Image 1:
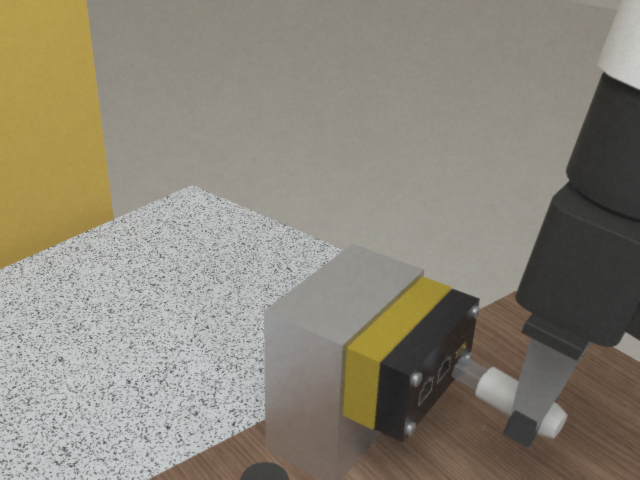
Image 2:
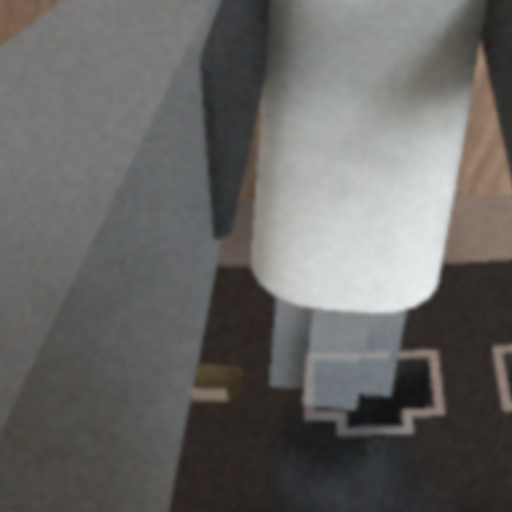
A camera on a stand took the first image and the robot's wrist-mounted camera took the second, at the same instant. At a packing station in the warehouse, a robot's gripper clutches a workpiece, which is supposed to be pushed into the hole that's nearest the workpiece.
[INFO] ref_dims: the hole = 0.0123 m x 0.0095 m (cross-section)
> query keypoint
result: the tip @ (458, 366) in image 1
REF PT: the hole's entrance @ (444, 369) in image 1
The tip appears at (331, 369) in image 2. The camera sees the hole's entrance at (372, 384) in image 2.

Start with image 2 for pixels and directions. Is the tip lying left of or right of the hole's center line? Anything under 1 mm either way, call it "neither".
Left
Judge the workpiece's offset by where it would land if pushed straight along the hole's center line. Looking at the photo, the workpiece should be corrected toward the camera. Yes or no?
No
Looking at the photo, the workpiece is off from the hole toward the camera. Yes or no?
Yes
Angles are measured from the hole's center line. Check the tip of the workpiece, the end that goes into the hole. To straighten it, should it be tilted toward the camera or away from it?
Away from it
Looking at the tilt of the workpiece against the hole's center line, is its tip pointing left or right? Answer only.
Left
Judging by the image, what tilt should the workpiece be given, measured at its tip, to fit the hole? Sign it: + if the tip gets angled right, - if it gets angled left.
6°
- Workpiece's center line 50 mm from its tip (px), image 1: (547, 419)
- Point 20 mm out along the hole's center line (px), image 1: (480, 385)
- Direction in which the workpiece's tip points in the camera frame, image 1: [-0.75, -0.42, 0.50]
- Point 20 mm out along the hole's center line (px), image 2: (373, 257)
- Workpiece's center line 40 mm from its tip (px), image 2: (374, 25)
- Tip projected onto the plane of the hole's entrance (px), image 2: (332, 402)
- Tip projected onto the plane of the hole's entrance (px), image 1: (448, 361)
